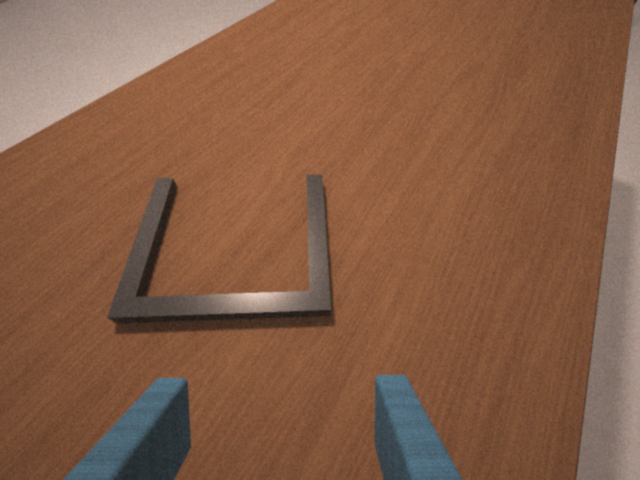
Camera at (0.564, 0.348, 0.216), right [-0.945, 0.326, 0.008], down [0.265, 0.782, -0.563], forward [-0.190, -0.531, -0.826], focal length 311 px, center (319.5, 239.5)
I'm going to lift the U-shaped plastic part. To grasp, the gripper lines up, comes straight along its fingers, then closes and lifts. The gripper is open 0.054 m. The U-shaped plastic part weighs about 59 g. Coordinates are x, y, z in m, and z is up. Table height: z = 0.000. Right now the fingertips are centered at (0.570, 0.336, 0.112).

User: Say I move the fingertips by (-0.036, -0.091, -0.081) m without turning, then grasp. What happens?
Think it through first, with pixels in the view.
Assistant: Open fingertips: (269, 262) and (348, 262)
Their height above the table: 0.031 m
Way in: clear.
Between the pads: nothing. They close 0.017 m short of it.
Answer: The fingers miss it, and close on air.

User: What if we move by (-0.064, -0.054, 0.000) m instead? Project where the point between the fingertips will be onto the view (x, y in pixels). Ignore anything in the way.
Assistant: (395, 218)

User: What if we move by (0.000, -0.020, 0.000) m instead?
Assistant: (266, 346)

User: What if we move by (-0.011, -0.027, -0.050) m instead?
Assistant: (299, 354)
